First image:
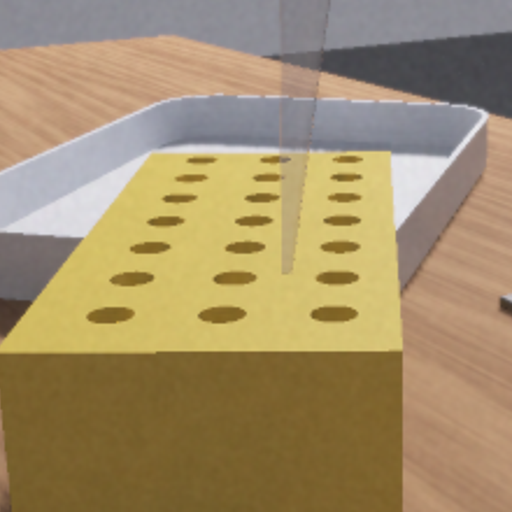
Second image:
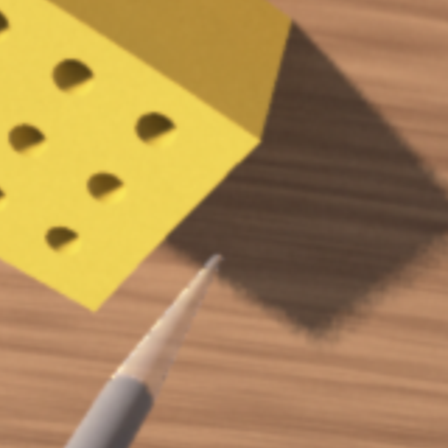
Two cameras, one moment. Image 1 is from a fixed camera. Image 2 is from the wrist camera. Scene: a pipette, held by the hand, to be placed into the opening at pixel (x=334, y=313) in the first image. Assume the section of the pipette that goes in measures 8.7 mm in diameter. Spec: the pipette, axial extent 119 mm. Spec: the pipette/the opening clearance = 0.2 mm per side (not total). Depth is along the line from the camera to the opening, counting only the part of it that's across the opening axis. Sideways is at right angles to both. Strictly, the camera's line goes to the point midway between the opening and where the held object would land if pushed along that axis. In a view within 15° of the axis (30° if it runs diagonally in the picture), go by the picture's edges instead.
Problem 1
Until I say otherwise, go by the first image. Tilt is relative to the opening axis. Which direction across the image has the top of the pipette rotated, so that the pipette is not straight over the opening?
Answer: Right
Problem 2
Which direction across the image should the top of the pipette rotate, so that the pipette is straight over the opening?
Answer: Left
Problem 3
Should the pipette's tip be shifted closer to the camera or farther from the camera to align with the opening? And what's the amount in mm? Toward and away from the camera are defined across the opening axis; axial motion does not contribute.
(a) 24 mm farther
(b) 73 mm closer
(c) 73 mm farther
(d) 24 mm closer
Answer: a
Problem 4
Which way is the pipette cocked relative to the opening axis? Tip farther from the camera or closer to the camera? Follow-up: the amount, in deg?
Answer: 14° closer
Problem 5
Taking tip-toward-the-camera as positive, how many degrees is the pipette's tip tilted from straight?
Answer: 14 degrees
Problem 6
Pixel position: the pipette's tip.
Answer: [286, 272]
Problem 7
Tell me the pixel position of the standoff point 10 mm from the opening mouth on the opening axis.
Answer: [333, 263]
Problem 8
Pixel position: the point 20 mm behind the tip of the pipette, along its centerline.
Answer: [294, 150]
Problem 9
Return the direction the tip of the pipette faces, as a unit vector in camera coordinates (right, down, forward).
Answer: [-0.07, 1.00, 0.06]
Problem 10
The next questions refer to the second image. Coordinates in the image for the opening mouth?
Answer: [155, 130]
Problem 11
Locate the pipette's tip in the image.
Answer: [218, 257]
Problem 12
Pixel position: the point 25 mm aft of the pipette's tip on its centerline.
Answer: [176, 322]
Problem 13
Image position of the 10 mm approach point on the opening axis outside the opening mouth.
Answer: [145, 158]
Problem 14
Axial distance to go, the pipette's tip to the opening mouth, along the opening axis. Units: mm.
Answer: 16 mm
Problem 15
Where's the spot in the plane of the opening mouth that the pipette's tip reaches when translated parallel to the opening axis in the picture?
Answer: [230, 208]
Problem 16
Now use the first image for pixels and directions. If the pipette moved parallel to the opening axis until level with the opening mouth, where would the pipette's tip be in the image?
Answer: [289, 365]
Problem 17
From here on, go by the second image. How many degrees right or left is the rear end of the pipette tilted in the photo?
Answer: 12° left.
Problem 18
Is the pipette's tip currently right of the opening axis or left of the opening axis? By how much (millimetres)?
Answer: 21 mm right
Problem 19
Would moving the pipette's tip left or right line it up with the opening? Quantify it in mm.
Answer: 21 mm left
